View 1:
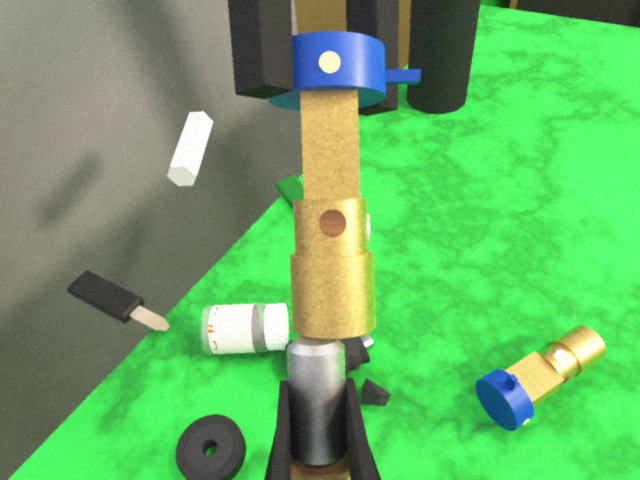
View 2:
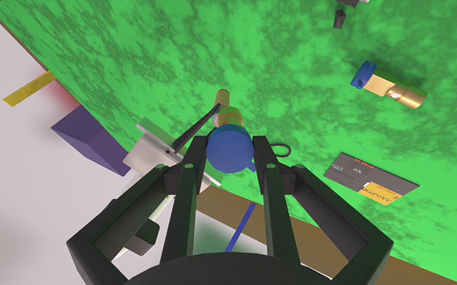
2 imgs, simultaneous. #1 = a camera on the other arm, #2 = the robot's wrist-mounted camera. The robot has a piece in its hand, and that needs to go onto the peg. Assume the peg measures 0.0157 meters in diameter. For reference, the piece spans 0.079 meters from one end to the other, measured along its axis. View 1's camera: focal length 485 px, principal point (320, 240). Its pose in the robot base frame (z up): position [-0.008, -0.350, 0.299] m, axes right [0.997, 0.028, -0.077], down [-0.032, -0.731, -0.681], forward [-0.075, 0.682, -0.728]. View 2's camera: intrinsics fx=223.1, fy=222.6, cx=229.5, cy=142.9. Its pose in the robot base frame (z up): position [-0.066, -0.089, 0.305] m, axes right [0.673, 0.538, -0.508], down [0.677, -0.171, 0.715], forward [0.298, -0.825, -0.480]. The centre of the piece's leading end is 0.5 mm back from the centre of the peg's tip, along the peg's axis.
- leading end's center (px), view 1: (333, 328)
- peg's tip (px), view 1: (315, 339)
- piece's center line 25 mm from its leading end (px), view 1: (331, 243)
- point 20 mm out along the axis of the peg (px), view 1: (313, 266)
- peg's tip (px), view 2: (219, 121)
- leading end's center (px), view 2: (230, 118)
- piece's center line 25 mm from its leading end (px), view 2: (230, 126)
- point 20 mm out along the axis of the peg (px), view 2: (218, 128)
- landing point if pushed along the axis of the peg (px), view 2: (230, 117)
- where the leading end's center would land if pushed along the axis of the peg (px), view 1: (333, 329)
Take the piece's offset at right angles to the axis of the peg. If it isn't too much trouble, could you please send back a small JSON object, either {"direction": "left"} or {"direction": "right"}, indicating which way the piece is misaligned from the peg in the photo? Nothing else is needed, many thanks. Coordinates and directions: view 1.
{"direction": "right"}
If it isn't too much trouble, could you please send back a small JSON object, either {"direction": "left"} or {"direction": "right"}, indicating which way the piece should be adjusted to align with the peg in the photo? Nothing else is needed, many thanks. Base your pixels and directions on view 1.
{"direction": "left"}
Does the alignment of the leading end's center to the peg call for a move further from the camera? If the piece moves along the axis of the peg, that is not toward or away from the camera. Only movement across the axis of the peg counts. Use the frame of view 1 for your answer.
no
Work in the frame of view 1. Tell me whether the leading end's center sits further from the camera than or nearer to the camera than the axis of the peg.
further
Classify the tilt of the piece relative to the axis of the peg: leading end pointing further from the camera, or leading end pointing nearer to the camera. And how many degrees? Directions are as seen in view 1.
0°
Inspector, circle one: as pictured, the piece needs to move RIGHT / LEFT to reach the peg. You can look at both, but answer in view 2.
Left
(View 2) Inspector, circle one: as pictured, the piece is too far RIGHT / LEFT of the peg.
Right
